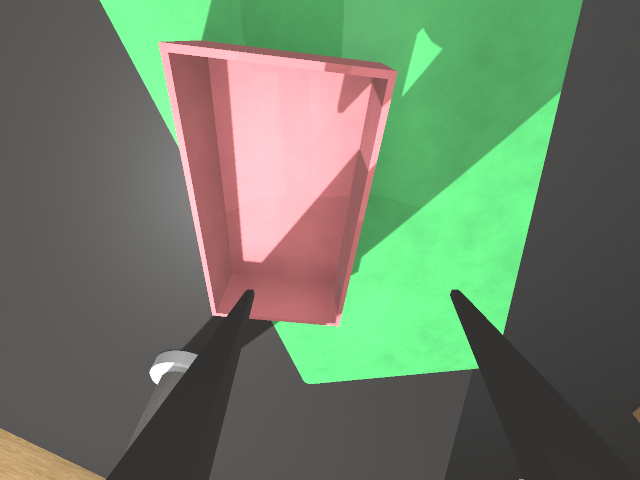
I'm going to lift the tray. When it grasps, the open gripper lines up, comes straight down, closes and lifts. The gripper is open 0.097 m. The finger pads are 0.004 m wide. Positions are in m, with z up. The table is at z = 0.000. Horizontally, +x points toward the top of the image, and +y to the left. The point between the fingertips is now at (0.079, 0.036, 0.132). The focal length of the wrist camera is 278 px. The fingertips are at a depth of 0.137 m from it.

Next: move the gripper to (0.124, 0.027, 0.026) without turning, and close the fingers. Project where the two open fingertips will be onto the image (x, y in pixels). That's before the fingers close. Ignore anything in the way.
(290, 137) and (428, 134)

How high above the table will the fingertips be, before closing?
0.026 m

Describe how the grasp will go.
It's held firmly, and lifts cleanly.

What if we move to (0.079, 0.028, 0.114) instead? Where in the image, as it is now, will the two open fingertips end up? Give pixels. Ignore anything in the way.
(275, 267) and (453, 267)

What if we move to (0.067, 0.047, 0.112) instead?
(244, 280) and (412, 280)

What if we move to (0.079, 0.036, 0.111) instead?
(262, 264) and (437, 263)

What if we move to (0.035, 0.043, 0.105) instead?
(261, 307) and (407, 308)

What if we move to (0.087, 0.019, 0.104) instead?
(293, 246) and (468, 245)

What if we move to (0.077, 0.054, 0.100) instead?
(235, 255) and (399, 254)

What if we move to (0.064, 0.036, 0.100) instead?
(268, 271) and (425, 271)

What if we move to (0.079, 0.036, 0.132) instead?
(253, 291) and (450, 292)
